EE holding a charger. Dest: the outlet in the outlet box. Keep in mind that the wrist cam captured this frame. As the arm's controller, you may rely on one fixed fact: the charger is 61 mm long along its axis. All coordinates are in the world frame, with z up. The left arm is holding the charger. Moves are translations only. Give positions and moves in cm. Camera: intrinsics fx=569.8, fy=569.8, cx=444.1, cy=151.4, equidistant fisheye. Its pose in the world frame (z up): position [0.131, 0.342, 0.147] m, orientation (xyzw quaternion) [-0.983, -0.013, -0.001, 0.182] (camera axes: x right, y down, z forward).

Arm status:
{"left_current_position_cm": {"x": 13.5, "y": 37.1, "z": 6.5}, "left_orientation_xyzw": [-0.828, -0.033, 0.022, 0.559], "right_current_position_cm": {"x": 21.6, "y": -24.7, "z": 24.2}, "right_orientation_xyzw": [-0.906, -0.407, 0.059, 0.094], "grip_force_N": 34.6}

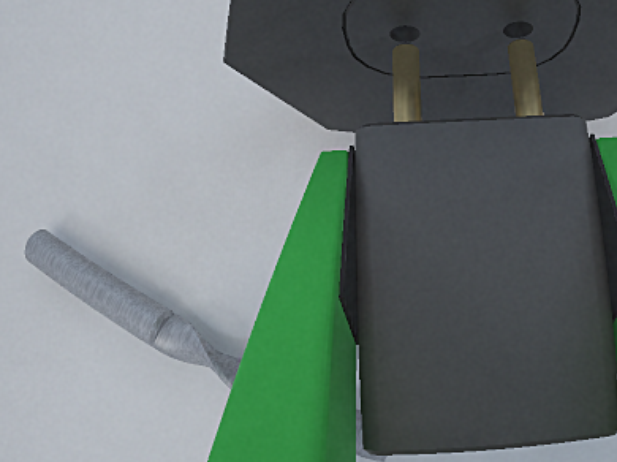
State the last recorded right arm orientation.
[-0.906, -0.407, 0.059, 0.094]
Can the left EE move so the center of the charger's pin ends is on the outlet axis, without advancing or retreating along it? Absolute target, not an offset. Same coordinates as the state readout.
{"x": 13.5, "y": 37.1, "z": 6.5}
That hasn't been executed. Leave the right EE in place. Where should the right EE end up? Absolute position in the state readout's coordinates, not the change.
{"x": 21.6, "y": -24.7, "z": 24.2}
